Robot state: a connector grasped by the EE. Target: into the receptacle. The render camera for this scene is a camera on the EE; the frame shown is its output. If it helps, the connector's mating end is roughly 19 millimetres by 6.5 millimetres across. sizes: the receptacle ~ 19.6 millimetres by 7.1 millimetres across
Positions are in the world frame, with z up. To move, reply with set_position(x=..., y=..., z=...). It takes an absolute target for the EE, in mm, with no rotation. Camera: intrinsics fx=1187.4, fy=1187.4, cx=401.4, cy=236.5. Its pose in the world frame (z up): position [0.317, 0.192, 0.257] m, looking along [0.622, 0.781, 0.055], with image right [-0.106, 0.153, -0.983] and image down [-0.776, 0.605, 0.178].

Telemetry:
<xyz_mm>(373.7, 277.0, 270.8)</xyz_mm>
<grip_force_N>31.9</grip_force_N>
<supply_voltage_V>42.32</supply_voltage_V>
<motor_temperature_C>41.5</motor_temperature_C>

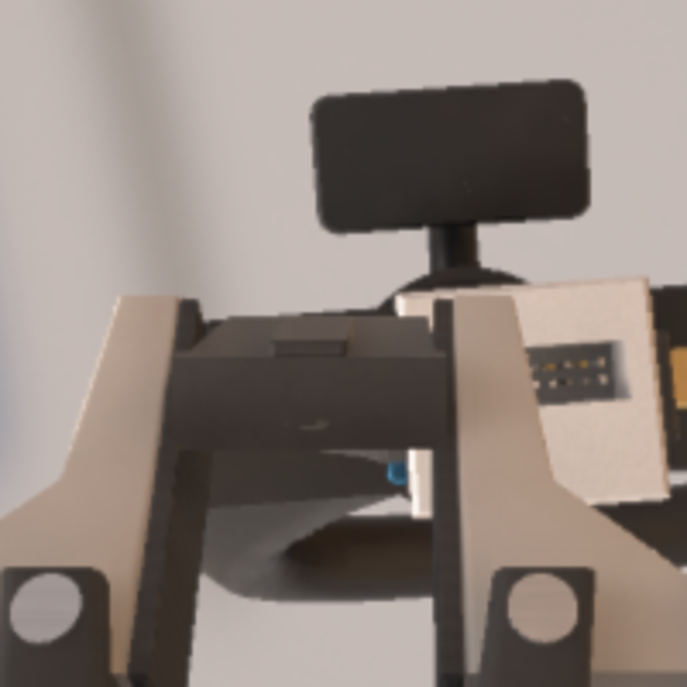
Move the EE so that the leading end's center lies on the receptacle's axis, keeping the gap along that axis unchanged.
set_position(x=369.1, y=281.7, z=248.1)

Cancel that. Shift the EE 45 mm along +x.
set_position(x=418.7, y=277.0, z=270.8)

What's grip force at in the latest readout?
31.9 N
